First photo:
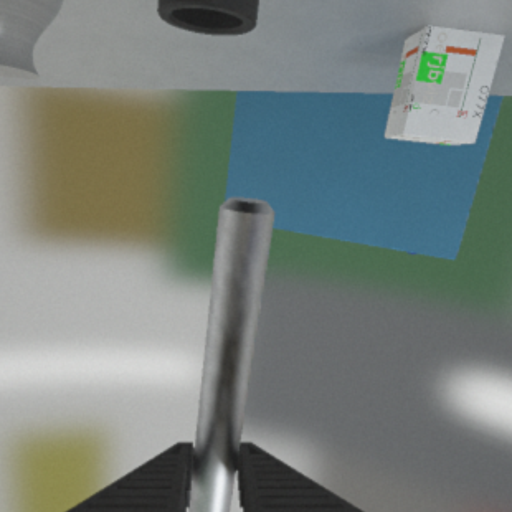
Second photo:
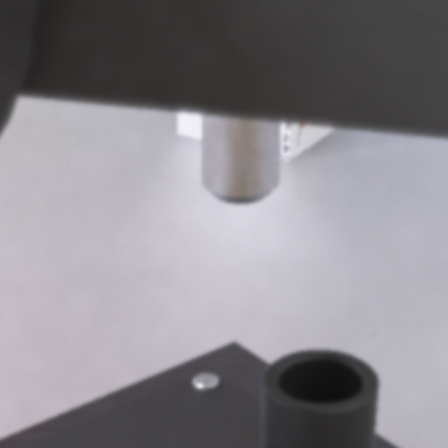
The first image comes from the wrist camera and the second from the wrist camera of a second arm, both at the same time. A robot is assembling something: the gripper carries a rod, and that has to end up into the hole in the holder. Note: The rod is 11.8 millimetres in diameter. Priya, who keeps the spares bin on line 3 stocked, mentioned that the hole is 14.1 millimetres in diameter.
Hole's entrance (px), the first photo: (207, 21)
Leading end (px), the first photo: (248, 200)
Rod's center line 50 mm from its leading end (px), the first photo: (222, 404)
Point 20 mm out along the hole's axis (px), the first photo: (197, 131)
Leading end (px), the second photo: (240, 194)
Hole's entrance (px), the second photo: (320, 378)
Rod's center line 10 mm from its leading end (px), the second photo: (241, 129)
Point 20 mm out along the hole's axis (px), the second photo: (325, 270)
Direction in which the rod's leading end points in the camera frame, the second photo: [0.00, 0.81, 0.59]
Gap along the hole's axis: 32 mm
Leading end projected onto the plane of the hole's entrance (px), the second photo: (240, 374)
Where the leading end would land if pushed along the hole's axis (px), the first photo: (271, 20)

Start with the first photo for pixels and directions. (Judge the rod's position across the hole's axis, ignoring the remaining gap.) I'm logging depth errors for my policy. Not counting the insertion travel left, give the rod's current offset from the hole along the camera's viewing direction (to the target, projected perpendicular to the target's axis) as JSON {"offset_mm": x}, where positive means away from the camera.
{"offset_mm": -6}

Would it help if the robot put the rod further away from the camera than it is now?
Yes

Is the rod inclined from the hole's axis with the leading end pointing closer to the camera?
Yes

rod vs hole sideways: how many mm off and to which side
12 mm, right
